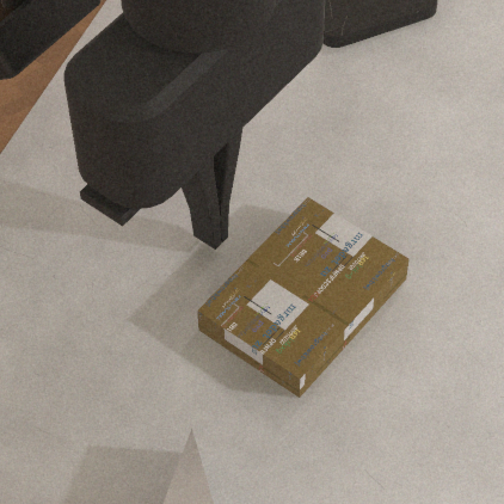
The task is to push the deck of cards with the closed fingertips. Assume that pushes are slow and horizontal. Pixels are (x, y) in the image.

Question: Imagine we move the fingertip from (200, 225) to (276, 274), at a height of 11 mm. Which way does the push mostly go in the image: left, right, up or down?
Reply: right

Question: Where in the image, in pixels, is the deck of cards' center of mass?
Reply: (303, 294)

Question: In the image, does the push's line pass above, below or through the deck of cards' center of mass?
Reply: Through it

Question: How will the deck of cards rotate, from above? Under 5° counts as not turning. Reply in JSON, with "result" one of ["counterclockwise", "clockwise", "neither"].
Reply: {"result": "neither"}
